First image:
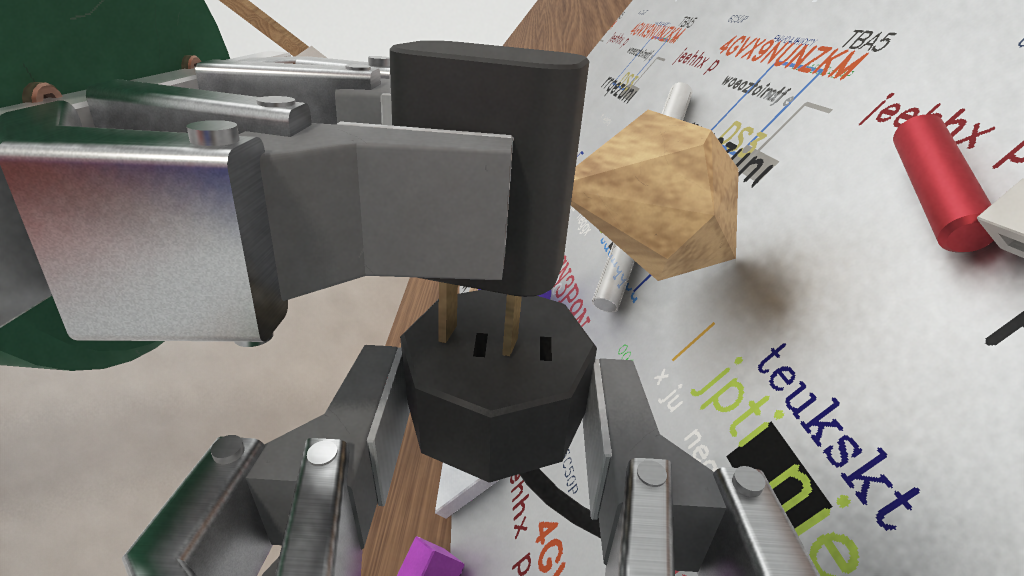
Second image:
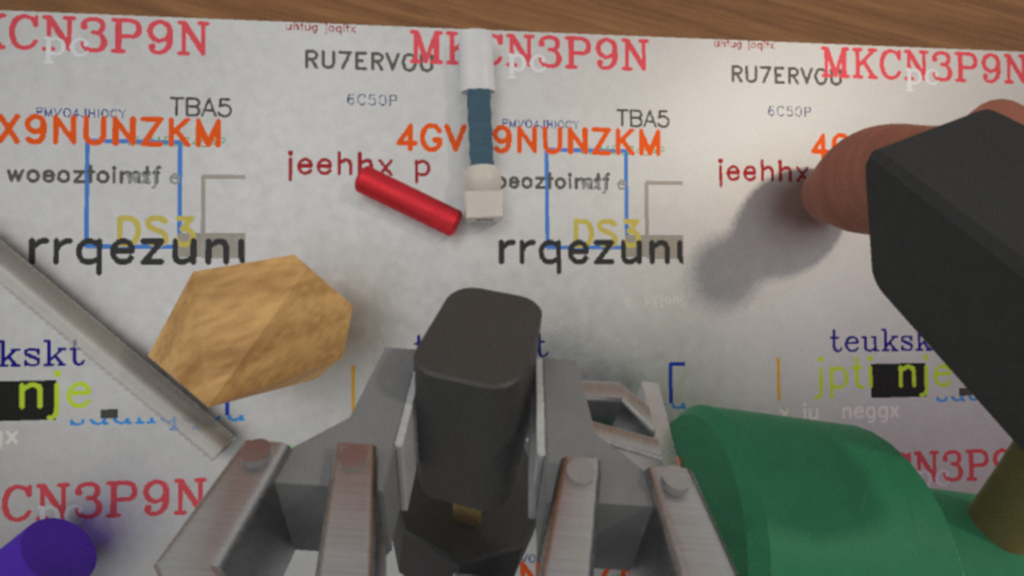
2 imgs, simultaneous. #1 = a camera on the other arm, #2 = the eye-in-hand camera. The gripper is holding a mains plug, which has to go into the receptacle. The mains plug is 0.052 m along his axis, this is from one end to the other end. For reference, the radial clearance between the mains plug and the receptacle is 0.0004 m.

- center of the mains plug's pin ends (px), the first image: (478, 341)
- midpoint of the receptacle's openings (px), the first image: (513, 346)
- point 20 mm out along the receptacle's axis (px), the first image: (517, 258)
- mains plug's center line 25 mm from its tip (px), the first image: (484, 222)
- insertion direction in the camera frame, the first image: [-0.04, 0.82, 0.57]
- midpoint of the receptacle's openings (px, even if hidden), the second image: (478, 475)
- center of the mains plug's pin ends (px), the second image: (474, 498)
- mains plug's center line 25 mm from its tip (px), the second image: (477, 428)
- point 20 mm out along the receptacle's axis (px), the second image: (489, 424)
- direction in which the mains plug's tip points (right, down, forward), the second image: [-0.07, 0.83, 0.56]
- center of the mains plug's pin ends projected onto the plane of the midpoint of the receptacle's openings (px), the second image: (474, 499)
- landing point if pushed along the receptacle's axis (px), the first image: (478, 343)
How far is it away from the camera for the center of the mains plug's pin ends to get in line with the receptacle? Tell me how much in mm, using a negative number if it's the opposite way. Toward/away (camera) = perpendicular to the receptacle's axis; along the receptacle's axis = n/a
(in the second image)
6.8
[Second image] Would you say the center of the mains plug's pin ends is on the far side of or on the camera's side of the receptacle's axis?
camera's side
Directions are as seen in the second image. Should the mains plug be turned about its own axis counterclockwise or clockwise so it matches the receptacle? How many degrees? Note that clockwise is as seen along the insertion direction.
11.8° counterclockwise
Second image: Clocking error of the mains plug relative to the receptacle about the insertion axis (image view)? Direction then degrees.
CW 11.8 deg
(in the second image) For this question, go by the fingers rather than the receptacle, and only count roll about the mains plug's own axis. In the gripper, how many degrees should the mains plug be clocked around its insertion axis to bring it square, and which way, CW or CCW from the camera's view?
11.8° CCW
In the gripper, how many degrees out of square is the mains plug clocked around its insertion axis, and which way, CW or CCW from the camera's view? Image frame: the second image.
11.8° CW
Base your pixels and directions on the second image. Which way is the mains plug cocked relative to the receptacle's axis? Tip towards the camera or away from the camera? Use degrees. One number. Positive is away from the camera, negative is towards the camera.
-1.0
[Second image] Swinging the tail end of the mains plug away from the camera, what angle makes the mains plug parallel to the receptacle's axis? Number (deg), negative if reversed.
-1.0
